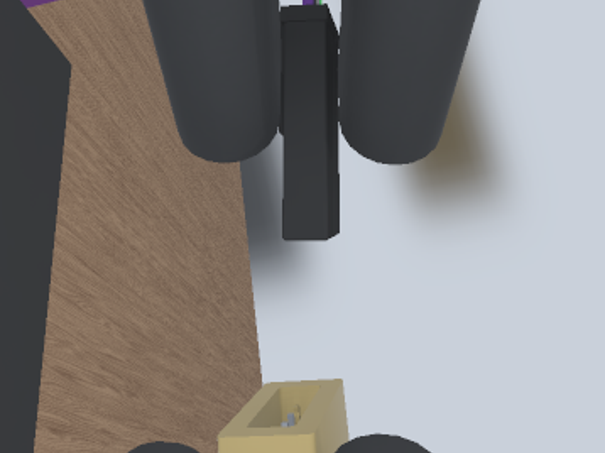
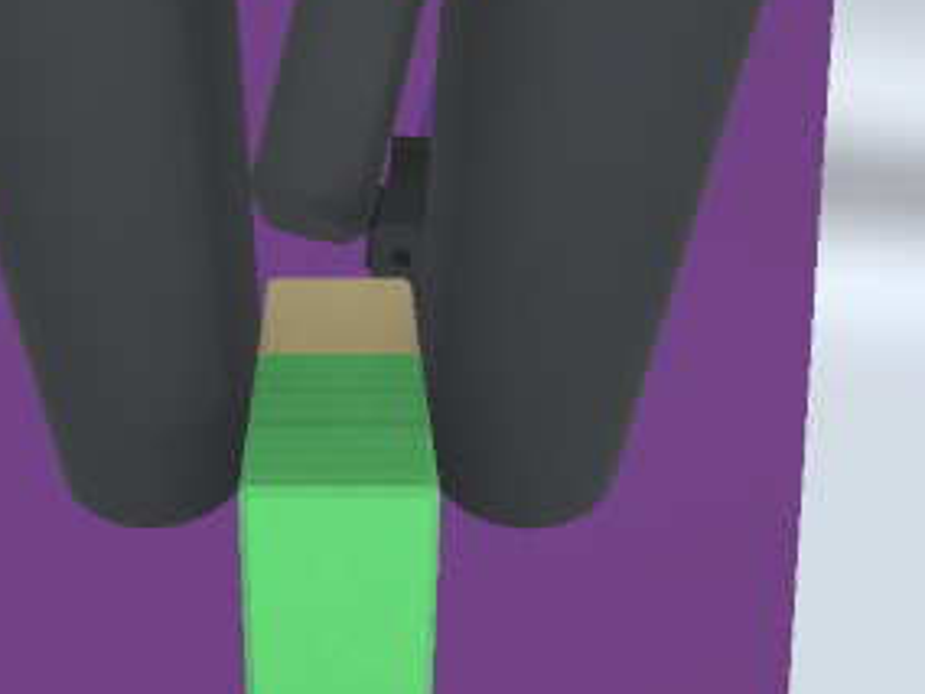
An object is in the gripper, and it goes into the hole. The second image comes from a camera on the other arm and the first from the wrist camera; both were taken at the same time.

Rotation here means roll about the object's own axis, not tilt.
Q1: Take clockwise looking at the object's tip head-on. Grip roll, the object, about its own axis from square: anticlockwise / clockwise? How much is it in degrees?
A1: anticlockwise, 8°
